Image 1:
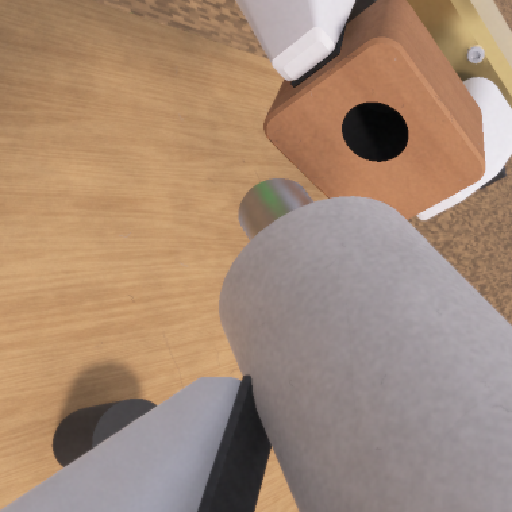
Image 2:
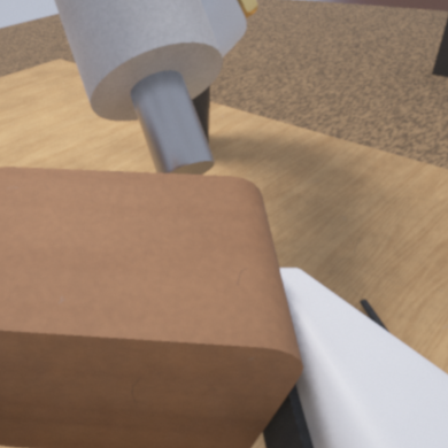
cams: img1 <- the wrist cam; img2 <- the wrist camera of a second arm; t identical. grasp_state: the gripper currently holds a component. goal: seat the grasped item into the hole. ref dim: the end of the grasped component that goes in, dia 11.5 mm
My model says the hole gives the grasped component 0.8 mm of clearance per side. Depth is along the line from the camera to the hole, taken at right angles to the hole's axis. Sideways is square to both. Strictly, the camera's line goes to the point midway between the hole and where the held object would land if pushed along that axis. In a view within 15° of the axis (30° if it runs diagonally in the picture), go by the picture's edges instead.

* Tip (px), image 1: [273, 208]
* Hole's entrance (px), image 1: [375, 133]
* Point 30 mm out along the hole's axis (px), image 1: [356, 232]
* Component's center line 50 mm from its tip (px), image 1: [443, 457]
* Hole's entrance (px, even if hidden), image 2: [142, 243]
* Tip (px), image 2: [187, 173]
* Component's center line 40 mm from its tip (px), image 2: [128, 10]
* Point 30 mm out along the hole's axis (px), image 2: [144, 117]
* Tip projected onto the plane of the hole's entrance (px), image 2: [196, 287]
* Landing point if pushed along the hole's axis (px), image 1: [305, 124]
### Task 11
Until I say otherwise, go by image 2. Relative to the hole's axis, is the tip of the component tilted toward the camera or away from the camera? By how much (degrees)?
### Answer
Away, 30.0 degrees
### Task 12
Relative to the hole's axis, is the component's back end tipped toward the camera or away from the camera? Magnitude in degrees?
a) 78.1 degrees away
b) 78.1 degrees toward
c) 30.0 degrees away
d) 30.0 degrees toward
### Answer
d
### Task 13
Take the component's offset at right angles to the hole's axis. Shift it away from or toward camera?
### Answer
Toward
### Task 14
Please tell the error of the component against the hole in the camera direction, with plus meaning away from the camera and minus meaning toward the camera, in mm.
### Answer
+11 mm
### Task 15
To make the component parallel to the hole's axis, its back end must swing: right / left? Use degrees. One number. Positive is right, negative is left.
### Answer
16.2
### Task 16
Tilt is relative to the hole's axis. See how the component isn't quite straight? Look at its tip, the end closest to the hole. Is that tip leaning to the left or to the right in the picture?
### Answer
Right
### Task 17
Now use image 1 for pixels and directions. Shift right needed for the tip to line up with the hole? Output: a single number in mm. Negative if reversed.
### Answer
13
